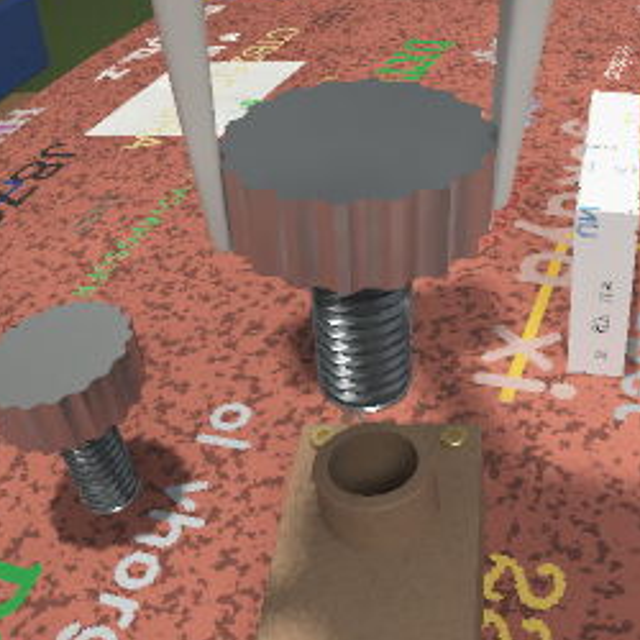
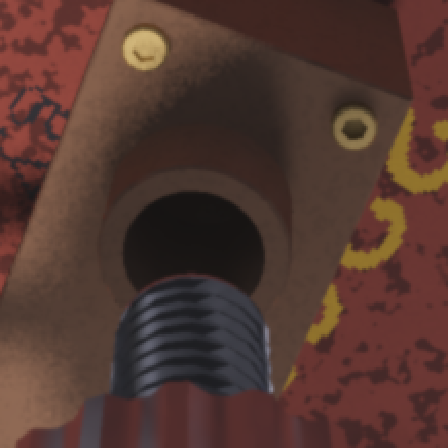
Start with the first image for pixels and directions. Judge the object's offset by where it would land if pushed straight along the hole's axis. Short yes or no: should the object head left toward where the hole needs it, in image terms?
Yes
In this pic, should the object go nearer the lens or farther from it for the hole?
Nearer
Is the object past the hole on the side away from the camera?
Yes
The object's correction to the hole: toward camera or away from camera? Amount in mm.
Toward camera, 0.9 mm.
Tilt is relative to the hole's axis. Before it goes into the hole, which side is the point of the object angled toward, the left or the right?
It's angled toward the left.
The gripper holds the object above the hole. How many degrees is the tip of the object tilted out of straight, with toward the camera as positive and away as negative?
-3°
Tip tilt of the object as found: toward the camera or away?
As found, the tip is tilted 3° away from the camera.
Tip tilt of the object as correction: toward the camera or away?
As correction, the tip should be tilted 3° toward the camera.
